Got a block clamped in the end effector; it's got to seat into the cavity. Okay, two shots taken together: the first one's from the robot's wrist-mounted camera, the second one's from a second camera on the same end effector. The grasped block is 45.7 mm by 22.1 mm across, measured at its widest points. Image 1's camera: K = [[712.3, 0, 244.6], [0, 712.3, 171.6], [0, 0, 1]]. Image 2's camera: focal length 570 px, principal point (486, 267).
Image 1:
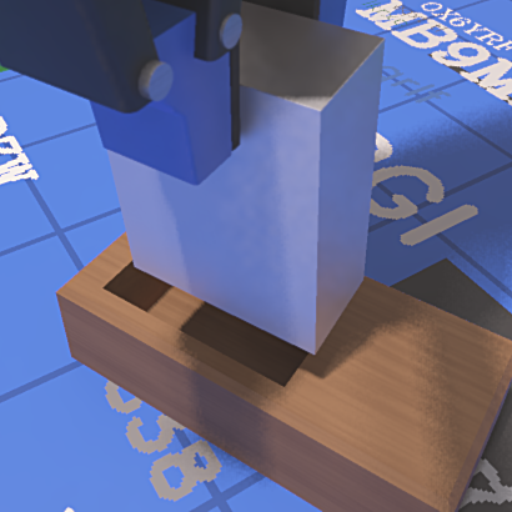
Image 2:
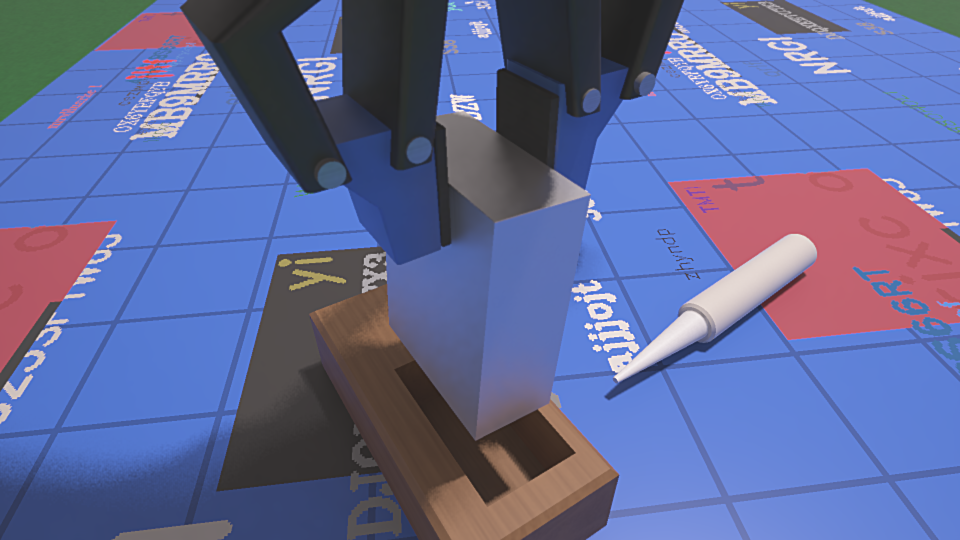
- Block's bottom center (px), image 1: (246, 273)
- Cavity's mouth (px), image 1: (221, 296)
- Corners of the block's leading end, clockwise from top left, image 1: (191, 206), (363, 279), (314, 355), (134, 267)
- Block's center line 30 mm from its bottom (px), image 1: (238, 171)
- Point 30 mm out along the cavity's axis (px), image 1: (218, 198)
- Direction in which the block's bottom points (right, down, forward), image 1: [0.05, 0.75, 0.66]
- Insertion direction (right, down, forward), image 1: [0.00, 0.79, 0.62]
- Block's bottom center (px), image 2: (464, 361)
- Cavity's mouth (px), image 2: (478, 408)
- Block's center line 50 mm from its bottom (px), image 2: (474, 198)
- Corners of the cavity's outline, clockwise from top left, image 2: (394, 369), (472, 334), (576, 453), (487, 507)
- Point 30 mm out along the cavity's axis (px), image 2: (477, 329)
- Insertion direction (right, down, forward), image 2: [0.00, 0.79, 0.62]
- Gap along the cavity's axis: 11.9 mm
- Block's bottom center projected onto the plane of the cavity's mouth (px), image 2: (465, 390)
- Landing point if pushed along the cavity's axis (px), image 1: (246, 309)
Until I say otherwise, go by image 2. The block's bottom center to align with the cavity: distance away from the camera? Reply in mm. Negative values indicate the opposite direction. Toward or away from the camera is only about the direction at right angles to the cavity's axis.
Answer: -6.2
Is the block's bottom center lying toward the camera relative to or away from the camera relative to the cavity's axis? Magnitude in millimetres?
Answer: Away, 6.2 mm
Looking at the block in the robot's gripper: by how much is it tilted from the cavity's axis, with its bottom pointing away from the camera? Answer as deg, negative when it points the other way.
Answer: -2
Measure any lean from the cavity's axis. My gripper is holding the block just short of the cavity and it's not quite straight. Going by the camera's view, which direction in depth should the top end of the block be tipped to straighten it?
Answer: Toward the camera
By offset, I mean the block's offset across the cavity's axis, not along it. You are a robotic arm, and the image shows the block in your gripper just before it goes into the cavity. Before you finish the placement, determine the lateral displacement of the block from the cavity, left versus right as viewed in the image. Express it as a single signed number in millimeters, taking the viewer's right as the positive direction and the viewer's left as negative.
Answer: -3.6 mm
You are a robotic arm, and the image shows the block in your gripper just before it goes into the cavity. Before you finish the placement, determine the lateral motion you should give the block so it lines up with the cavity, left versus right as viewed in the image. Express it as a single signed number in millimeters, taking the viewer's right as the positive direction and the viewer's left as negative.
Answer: +3.6 mm
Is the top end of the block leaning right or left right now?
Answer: Right
